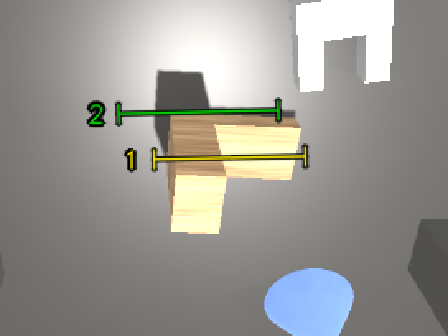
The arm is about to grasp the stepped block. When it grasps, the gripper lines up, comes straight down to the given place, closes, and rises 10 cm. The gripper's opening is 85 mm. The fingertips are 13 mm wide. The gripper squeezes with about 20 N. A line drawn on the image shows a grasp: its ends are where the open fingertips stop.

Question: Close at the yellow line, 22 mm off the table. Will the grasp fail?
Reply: No
